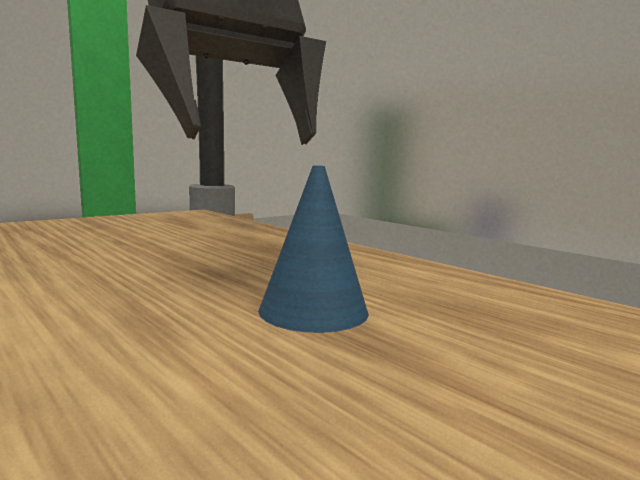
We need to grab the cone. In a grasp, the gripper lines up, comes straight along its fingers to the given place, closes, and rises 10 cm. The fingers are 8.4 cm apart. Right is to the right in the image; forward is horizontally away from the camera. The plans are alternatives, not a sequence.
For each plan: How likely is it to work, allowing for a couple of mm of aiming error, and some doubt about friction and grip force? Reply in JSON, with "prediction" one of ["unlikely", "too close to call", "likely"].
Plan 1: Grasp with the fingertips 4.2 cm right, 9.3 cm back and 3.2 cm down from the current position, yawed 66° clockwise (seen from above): {"prediction": "too close to call"}
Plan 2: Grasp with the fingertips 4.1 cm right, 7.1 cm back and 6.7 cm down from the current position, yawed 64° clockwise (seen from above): {"prediction": "likely"}
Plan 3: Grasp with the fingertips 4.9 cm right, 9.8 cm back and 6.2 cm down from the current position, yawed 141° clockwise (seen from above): {"prediction": "likely"}
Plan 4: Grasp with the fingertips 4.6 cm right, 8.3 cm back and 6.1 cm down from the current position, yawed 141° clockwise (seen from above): {"prediction": "likely"}
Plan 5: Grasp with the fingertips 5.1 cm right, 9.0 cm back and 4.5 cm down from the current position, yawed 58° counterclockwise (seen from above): {"prediction": "likely"}
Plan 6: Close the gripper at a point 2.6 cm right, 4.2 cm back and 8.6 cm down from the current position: {"prediction": "unlikely"}
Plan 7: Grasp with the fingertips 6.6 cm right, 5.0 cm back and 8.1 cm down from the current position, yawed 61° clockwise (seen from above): {"prediction": "unlikely"}
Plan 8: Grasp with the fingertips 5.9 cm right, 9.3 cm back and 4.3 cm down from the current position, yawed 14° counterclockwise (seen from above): {"prediction": "unlikely"}
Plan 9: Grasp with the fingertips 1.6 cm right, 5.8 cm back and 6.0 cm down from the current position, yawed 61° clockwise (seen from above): {"prediction": "unlikely"}
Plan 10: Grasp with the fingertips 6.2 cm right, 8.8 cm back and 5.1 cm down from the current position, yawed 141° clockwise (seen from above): {"prediction": "unlikely"}
